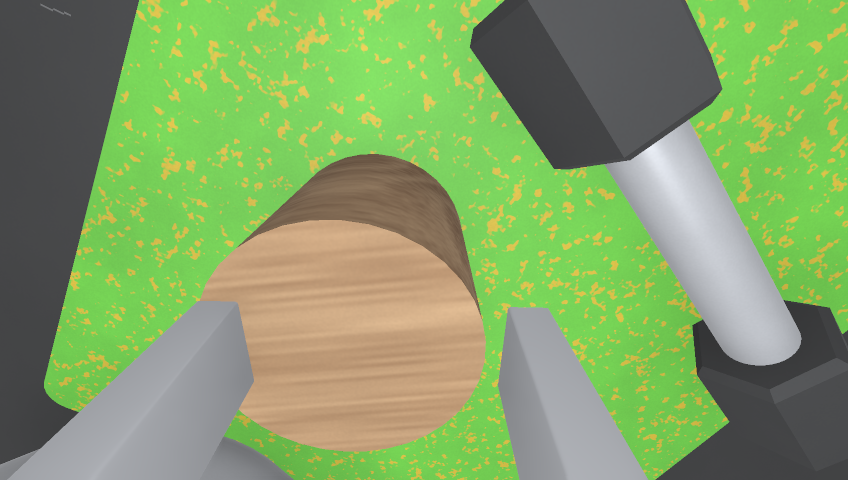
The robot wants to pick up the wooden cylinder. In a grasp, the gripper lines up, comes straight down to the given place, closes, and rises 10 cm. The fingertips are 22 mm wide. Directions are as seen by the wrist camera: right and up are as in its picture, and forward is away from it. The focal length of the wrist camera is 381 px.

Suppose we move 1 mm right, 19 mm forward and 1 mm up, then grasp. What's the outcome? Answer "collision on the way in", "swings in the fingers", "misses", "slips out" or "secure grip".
collision on the way in

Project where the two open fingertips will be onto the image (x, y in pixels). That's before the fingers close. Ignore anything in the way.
[283, 320] and [491, 324]

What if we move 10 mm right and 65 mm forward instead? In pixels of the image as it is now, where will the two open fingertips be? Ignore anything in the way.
[349, 298] and [492, 301]

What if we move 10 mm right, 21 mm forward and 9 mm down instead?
[319, 354] and [523, 358]

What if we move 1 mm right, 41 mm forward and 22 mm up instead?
[309, 240] and [480, 244]
